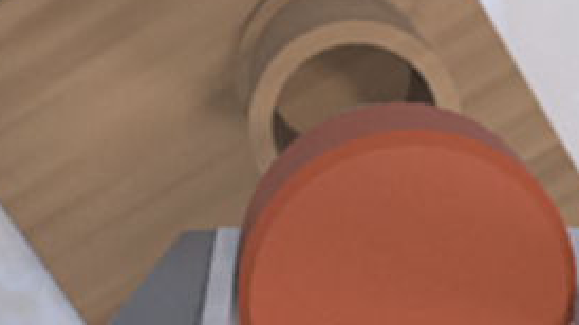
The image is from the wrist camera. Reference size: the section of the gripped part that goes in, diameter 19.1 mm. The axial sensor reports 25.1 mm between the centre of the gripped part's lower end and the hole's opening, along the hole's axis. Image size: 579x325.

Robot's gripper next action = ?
It's lined up and straight, so guide it straight in.
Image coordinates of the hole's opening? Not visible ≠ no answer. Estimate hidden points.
(355, 125)
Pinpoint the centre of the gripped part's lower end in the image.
(375, 187)
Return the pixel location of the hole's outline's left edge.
(271, 126)
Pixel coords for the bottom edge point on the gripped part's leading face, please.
(375, 269)
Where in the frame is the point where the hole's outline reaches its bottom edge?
(355, 205)
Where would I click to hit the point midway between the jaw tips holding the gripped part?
(399, 247)
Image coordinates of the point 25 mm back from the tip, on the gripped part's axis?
(403, 277)
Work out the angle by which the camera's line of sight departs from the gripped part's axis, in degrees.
18 deg
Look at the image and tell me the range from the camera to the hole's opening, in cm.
15.2 cm
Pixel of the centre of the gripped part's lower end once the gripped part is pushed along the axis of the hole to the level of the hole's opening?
(356, 126)
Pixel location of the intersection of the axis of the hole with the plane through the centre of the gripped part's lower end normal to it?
(375, 186)
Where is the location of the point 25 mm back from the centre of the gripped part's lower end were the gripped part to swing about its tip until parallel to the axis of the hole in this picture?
(404, 277)
